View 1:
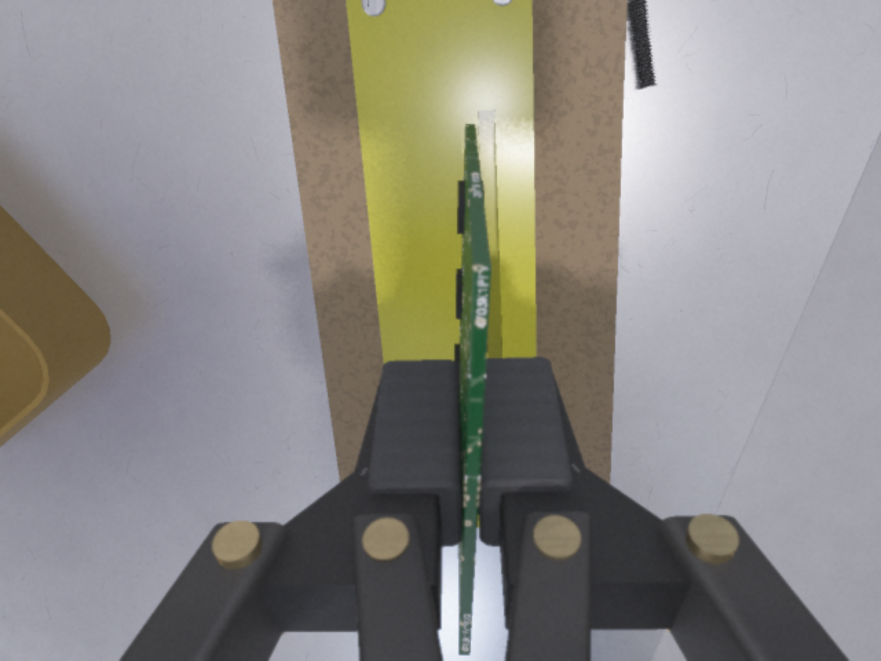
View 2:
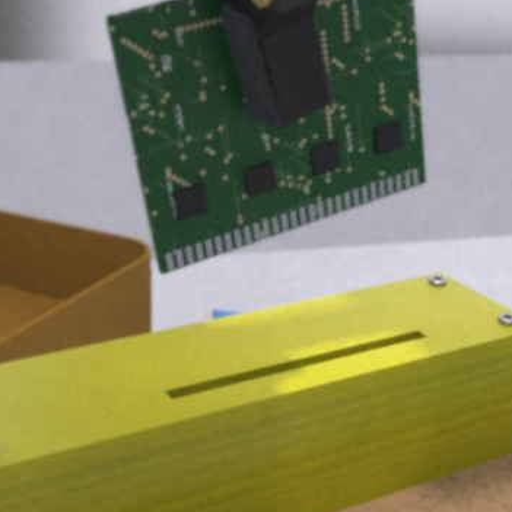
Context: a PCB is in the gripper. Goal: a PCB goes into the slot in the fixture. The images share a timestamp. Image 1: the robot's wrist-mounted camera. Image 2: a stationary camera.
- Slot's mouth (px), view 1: (491,256)
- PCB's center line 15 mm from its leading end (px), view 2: (289,155)
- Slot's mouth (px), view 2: (304,362)
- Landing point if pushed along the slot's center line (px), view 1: (469,256)
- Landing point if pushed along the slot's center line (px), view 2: (292,352)
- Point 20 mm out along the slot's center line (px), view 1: (492,280)
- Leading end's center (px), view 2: (298,225)
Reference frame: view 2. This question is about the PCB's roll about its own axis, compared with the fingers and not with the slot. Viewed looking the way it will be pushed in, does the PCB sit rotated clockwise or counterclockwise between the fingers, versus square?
clockwise
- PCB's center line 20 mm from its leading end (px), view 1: (466,356)
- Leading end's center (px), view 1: (465,292)
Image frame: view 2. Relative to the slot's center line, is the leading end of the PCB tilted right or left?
Right
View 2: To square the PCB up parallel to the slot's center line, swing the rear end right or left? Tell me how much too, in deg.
9 deg right
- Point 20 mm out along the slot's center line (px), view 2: (309,270)
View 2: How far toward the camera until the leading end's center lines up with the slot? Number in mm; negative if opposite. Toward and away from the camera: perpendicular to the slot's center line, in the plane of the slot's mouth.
4.2
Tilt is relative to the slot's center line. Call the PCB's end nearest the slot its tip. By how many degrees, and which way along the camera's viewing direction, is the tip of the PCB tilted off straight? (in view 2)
8° away from the camera
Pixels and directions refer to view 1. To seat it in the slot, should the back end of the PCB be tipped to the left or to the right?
left
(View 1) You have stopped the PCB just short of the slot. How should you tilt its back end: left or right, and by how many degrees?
Left, 3°
